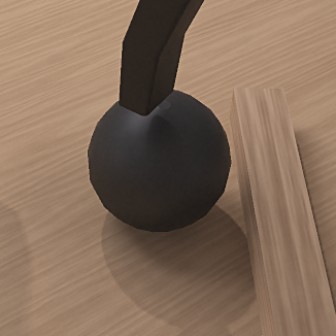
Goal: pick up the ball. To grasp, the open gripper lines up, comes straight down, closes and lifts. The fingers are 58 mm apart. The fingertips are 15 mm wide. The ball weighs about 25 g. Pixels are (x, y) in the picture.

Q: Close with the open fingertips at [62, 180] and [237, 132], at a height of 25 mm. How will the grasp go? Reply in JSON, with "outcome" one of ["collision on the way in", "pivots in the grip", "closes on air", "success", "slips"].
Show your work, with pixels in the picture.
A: Way in: clear.
The fingers overlap it by 18 mm from their tips.
Width at the pads: 41 mm
Once gripped, the pads press on it about 10° from head-on.
Weight: about 25 g
Center of mass: [158, 160], 2 mm horizontally from the middle of where it's gripped
The pads can hold that.
Answer: {"outcome": "success"}
